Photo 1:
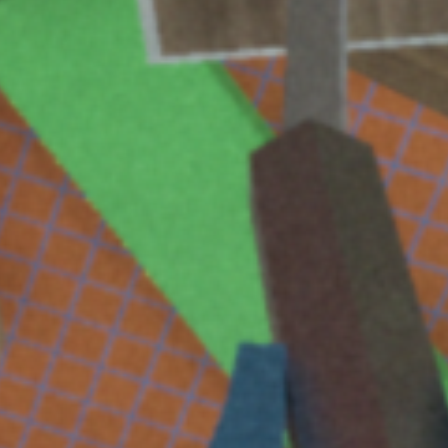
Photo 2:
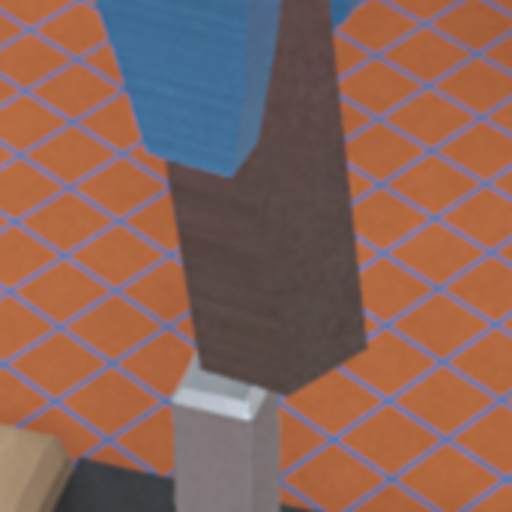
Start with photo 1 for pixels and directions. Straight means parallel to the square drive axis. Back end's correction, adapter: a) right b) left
b
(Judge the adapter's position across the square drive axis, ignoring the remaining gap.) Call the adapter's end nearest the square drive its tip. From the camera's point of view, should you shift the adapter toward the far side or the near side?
The far side
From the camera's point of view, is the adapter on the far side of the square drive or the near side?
The near side
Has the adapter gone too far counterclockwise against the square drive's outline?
No
